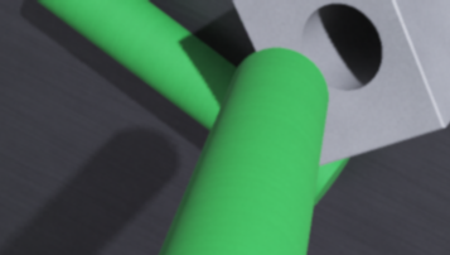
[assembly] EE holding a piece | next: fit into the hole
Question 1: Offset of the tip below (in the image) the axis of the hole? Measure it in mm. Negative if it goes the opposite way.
0
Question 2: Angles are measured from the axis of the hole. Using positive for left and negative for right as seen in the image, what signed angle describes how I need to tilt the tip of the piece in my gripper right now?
-20°
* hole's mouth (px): x=341, y=47
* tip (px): x=279, y=96
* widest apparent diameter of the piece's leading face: 100 px
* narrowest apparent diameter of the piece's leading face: 92 px
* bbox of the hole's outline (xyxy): [301, 3, 382, 90]
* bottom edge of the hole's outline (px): x=342, y=90
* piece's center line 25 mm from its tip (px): x=267, y=140
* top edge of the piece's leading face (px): x=276, y=47
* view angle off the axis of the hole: 28 deg
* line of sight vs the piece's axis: 22 deg
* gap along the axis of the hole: 38 mm
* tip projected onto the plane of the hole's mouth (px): x=341, y=48
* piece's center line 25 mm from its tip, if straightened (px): x=227, y=136
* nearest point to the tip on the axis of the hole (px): x=279, y=95
